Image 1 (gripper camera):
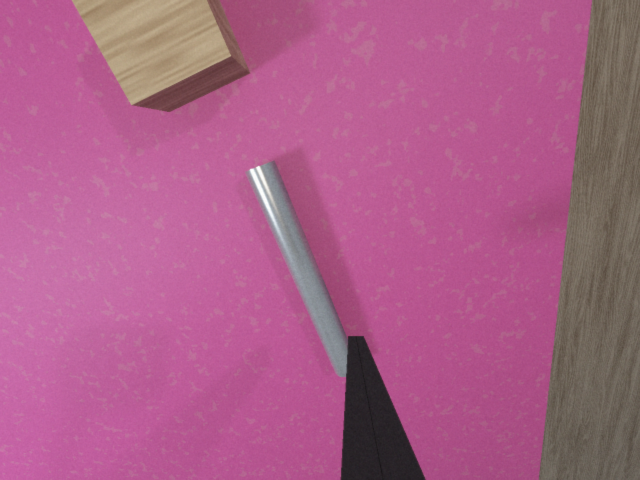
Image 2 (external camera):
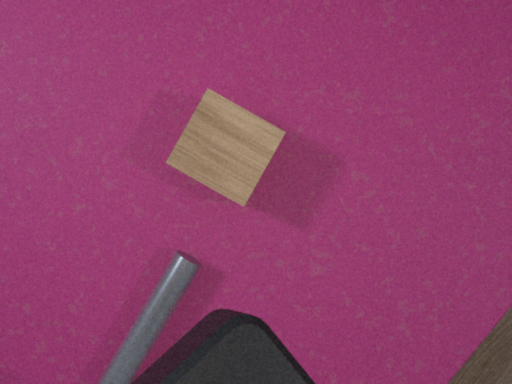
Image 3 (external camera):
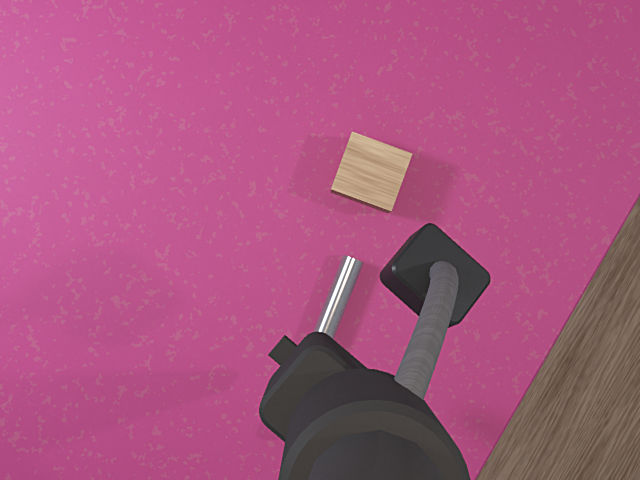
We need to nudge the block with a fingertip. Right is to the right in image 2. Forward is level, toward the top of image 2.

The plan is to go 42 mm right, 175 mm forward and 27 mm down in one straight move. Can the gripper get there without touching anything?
Yes
